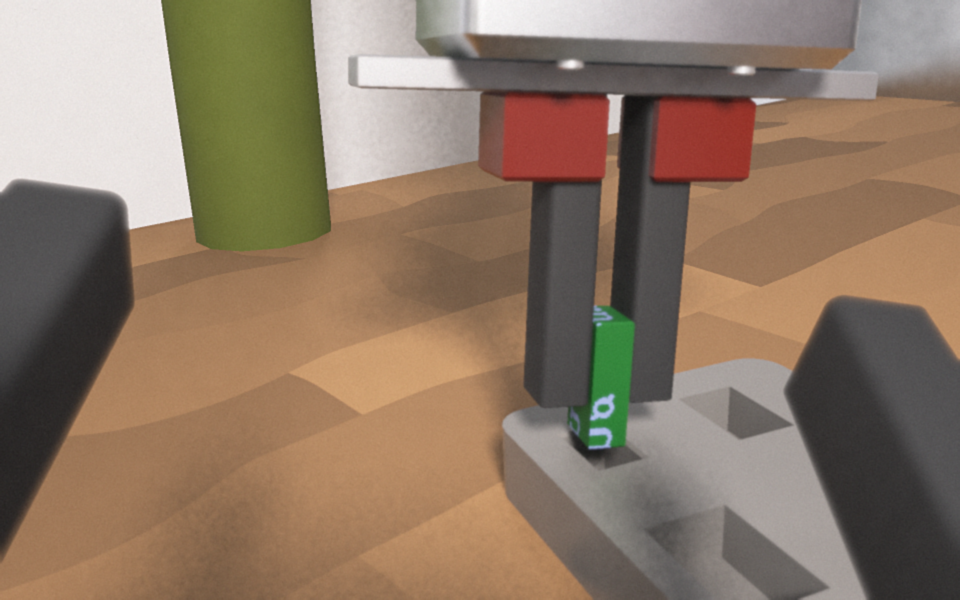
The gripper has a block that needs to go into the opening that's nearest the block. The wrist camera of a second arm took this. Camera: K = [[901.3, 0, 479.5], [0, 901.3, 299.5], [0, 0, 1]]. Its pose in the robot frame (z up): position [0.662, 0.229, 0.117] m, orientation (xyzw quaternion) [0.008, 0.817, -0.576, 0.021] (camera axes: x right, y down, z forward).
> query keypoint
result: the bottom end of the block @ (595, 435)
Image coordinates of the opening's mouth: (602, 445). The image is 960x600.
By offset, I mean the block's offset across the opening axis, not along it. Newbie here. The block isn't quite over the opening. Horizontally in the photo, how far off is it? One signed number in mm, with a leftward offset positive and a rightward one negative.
+2 mm

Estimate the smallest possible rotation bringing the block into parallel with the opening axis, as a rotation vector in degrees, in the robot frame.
[-5, 4, 0]

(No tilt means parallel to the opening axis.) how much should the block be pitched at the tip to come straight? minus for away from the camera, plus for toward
-6°

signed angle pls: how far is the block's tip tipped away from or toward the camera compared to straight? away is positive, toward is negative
-6°

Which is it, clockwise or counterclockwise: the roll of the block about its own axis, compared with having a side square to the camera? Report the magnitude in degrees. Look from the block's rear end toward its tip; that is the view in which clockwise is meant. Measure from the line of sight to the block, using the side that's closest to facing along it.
22° counterclockwise

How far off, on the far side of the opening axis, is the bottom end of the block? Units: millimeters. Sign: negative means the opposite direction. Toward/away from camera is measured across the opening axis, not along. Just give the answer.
-1

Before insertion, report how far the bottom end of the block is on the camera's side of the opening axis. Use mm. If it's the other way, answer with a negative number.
+1

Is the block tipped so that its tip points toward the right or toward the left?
Its tip points toward the left.

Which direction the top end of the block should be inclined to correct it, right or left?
It should be inclined to the left.

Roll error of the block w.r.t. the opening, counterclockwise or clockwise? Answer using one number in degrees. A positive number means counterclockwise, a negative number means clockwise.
-9

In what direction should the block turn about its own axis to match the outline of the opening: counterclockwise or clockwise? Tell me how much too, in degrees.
9° counterclockwise

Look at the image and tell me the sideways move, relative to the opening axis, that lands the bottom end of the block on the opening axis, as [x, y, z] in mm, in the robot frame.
[-1.6, -0.3, 0.0]
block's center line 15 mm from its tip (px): (599, 372)
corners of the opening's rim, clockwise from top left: (562, 434), (604, 424), (644, 456), (599, 468)
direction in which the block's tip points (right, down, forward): [-0.03, 0.97, 0.25]
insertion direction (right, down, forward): [0.04, 0.94, 0.34]
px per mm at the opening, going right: 4.5
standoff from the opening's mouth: 3 mm
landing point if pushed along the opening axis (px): (595, 446)
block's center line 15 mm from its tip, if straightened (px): (595, 375)
